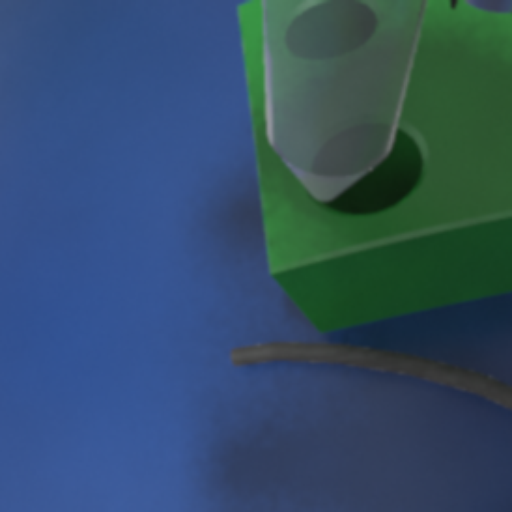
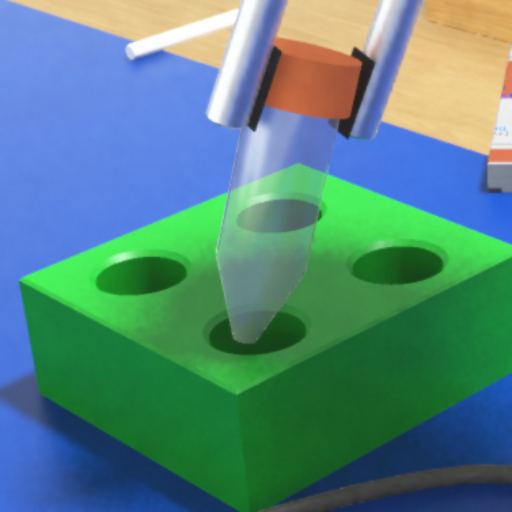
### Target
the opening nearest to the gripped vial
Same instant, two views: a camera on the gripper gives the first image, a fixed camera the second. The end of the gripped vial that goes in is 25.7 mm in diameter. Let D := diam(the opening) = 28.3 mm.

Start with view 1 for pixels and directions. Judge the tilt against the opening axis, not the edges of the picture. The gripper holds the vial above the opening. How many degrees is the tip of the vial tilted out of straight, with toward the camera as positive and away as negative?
-7°
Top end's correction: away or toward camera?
away
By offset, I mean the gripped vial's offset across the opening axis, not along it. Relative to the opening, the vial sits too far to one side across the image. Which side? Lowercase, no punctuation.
left
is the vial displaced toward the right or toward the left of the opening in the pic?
toward the left
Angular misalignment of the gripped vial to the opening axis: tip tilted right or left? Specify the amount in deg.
19° left
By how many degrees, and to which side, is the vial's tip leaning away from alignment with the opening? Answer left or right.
19 degrees, left
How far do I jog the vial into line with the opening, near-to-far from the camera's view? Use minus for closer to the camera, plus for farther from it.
+5 mm
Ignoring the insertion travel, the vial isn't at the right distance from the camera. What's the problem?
It's too close to the camera.
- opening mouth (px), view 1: [363, 162]
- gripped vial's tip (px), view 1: [323, 189]
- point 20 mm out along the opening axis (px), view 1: [341, 110]
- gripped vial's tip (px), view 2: [244, 339]
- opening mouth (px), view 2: [257, 328]
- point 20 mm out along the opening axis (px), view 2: [250, 266]
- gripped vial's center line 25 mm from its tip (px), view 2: [262, 256]
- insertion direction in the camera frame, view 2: [0.05, 0.87, 0.50]
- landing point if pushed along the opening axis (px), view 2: [245, 349]
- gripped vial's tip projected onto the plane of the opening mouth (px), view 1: [327, 196]
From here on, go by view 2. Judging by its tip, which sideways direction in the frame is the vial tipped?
Left
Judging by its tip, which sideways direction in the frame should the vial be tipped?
Right
